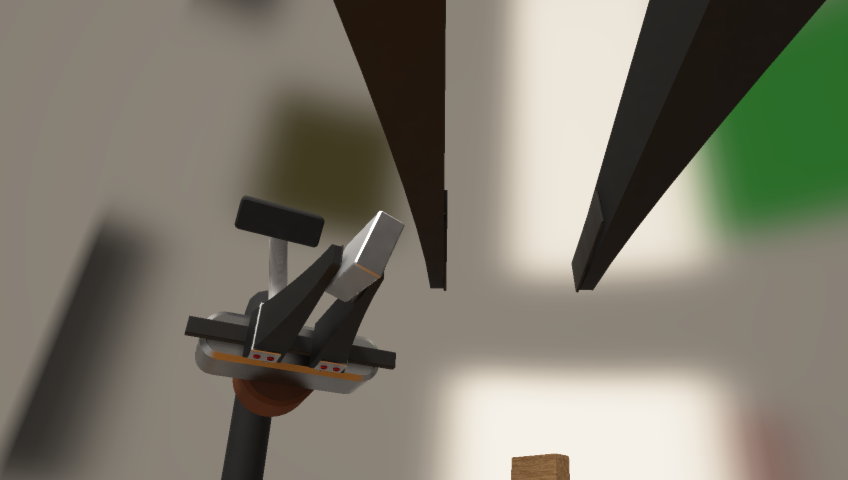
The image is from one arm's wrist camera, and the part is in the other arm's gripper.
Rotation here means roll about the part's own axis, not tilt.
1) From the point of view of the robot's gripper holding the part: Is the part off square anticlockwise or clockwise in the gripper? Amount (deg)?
Anticlockwise, 16.4 degrees
